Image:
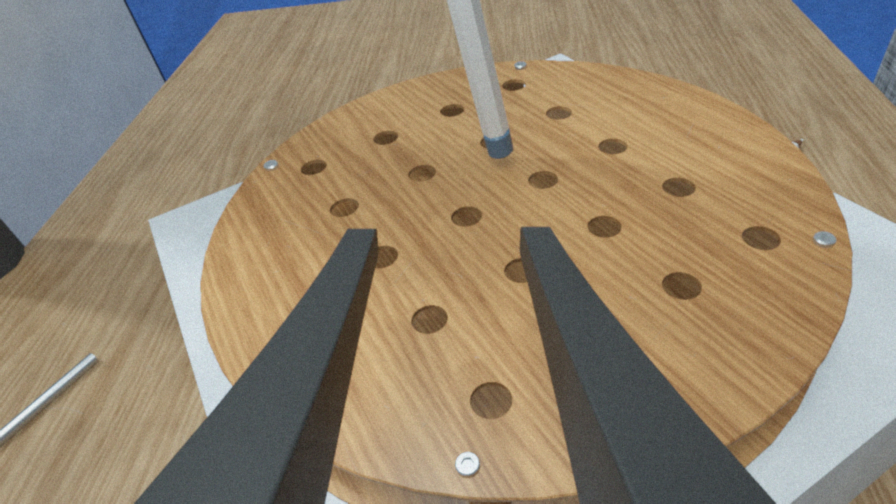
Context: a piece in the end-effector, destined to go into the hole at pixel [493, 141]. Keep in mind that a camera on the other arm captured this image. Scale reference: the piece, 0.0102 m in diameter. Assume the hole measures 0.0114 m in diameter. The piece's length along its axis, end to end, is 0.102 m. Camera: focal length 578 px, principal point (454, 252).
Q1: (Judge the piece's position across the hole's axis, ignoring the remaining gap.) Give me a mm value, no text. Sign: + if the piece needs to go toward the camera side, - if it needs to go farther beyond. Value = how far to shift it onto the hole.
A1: -17.0
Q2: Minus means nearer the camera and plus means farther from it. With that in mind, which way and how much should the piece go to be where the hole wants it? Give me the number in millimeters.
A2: +17.0 mm
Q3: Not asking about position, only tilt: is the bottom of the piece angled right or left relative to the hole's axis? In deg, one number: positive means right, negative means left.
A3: +8
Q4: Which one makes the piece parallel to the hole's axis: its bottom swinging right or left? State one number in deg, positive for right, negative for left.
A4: -8
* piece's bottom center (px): (501, 152)
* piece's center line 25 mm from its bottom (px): (487, 96)
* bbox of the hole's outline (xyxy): [479, 134, 506, 149]
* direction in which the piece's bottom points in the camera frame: [0.26, 0.70, 0.66]
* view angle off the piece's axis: 56 degrees
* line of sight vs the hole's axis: 57 degrees
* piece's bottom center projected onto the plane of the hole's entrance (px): (502, 164)
